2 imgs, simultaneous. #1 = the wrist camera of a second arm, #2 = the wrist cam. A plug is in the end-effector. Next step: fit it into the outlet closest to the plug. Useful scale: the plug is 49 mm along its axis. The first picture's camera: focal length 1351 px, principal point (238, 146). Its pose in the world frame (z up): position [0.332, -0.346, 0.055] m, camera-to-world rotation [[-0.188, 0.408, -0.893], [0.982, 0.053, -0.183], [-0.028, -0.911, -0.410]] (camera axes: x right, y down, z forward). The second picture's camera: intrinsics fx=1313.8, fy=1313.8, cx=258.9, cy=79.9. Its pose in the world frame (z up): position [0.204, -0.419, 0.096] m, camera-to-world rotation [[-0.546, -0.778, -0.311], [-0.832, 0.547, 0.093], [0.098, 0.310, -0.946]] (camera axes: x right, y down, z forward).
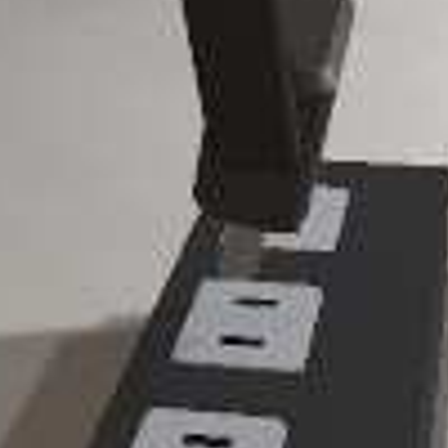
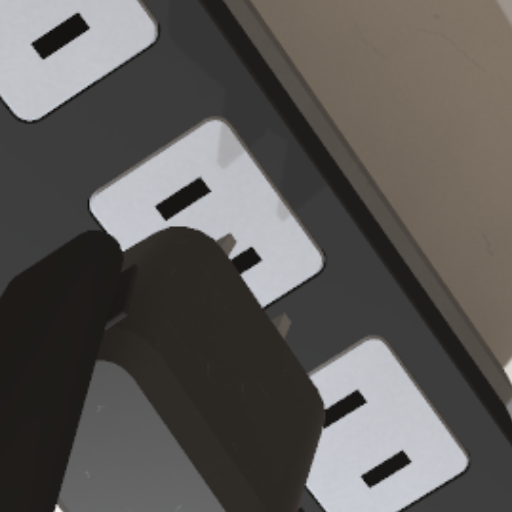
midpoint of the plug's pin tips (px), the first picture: (243, 252)
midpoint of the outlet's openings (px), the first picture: (249, 321)
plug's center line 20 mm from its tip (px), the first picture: (261, 163)
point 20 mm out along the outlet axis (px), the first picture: (246, 218)
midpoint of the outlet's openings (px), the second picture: (209, 233)
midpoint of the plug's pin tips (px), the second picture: (241, 287)
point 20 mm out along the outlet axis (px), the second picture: (219, 302)
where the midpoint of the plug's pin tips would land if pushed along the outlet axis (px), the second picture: (234, 250)
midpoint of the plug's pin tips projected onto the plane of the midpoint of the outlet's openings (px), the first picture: (244, 308)
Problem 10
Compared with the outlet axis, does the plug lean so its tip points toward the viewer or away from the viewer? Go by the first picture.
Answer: away
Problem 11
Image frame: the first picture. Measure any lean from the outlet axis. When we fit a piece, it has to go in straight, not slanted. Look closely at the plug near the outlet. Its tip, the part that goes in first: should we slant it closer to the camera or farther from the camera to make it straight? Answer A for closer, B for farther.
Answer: A
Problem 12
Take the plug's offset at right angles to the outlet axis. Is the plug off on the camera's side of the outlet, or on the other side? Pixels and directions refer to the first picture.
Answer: the other side
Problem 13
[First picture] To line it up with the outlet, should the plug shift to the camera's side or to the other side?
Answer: the camera's side
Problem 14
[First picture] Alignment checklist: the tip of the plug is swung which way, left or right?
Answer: left
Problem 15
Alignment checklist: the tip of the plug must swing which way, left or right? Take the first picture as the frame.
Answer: right
